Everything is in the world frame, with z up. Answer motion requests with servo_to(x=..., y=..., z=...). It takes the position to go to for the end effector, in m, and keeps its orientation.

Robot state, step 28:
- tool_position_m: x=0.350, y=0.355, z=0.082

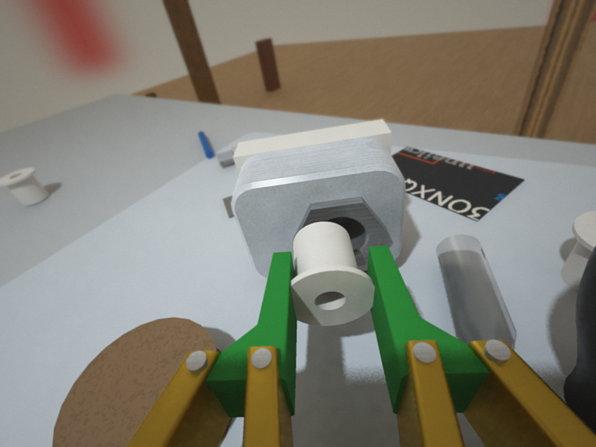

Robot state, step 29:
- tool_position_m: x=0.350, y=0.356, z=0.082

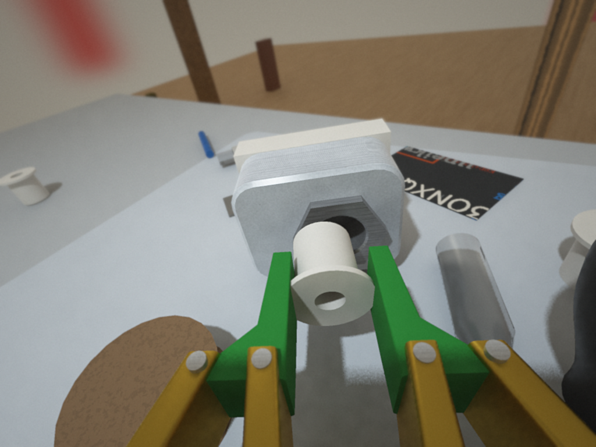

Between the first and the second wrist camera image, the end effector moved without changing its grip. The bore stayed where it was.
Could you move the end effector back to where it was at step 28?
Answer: servo_to(x=0.350, y=0.355, z=0.082)
